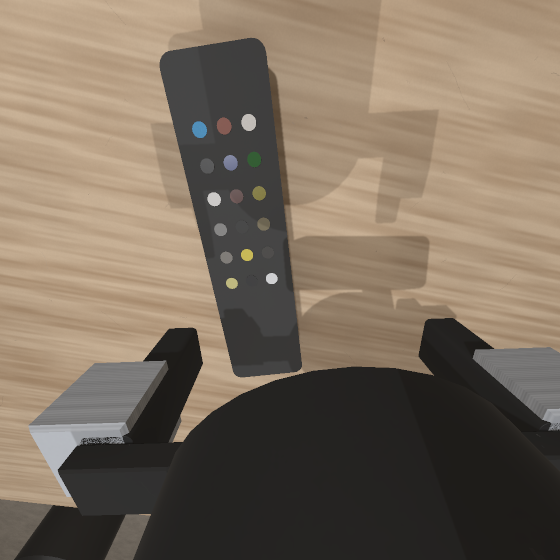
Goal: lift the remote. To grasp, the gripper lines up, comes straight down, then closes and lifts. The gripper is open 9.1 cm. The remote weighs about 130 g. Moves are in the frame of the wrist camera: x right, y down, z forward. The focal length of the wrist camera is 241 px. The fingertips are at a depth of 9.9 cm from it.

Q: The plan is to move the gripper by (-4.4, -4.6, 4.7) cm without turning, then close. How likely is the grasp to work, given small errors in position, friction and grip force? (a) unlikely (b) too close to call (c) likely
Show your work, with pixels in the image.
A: Open fingertips: (153, 250) and (303, 244)
Their height above the table: 1.0 cm
Way in: clear.
The fingers overlap it by 1.0 cm from their tips.
Width at the pads: 4.8 cm
Once gripped, the pads press on it head-on.
Weight: about 130 g
Center of mass: (248, 244), 0.2 cm horizontally from the middle of where it's gripped
The pads can hold that.
Answer: c

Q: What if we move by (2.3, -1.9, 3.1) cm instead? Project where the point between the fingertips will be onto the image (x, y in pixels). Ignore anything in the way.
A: (345, 293)

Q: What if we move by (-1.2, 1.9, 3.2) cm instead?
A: (281, 363)

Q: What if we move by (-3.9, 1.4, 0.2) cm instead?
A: (215, 376)

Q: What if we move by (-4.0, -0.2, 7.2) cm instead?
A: (240, 313)

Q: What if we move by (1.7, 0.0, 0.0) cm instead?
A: (350, 343)

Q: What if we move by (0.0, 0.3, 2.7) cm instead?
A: (303, 336)

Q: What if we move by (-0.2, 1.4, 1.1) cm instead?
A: (303, 367)

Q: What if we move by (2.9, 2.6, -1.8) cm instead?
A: (402, 436)
